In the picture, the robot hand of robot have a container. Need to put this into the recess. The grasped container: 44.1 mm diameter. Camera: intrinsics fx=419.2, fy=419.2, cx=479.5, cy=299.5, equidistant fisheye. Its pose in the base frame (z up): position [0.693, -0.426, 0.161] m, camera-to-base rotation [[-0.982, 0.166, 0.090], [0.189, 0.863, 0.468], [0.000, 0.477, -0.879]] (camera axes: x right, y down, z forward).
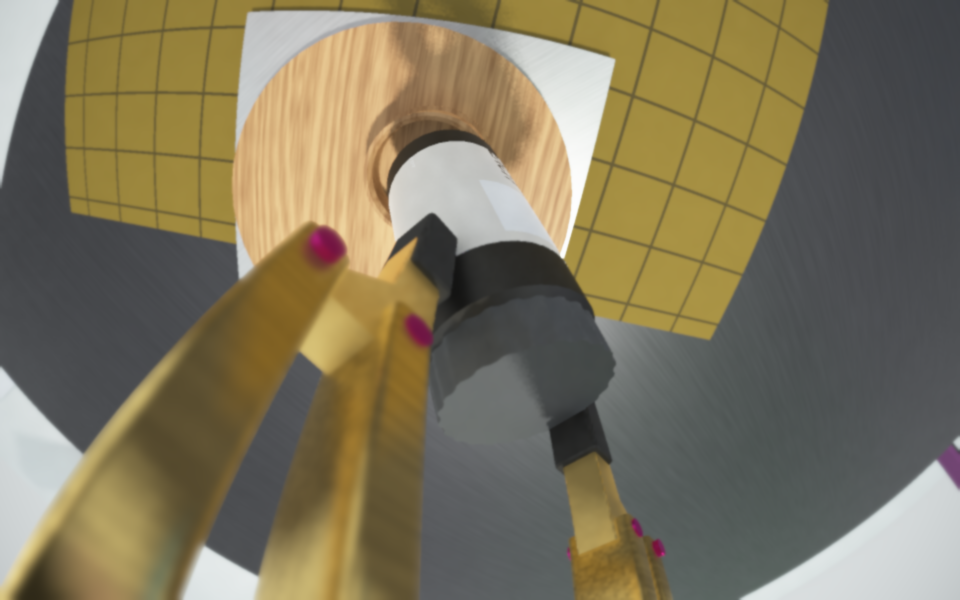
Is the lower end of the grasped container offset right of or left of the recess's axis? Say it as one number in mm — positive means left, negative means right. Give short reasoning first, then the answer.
Leading end at (443, 180), recess at (427, 177)
Gap along the axis ≈ 17.7 mm
Pushed straight in, it lands at (447, 171)
Its miss has a component of 20.0 px right
Scale that way ≈ 2.35 px/mm
Offset = 20.0 / 2.35 = 8.5 mm
Final answer: -8.5
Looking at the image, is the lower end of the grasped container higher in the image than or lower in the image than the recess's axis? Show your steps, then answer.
Leading end at (443, 180), recess at (427, 177)
Gap along the axis ≈ 17.7 mm
Pushed straight in, it lands at (447, 171)
Its miss has a component of 5.4 px up in the image
Scale that way ≈ 2.29 px/mm
Offset = 5.4 / 2.29 = 2.4 mm
Final answer: Higher
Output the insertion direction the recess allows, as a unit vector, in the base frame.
[0.00, 0.00, -1.00]
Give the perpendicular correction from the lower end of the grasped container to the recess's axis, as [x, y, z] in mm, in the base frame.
[8.8, 0.7, 0.0]
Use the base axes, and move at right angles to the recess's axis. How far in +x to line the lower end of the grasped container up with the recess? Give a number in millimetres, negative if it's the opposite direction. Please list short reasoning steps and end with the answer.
Move right ≈ -8.5 mm, along [-0.98, 0.19, 0.00]
Move down in the image ≈ 2.3 mm, along [0.19, 0.98, 0.00]
x: -8.5 × -0.98 + 2.3 × 0.19 = 8.8 mm
Final answer: +8.8
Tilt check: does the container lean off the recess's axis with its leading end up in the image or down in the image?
Up
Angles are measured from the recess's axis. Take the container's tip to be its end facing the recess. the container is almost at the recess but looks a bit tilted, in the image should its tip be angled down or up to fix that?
its tip should be angled down.
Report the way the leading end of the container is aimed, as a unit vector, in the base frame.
[0.20, -0.34, -0.92]
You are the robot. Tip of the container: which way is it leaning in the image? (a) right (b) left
b
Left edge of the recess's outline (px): (371, 179)
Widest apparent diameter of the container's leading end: 104 px
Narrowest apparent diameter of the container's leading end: 88 px
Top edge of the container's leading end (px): (445, 132)
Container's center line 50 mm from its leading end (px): (476, 263)
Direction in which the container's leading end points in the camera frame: [-0.26, -0.70, 0.66]
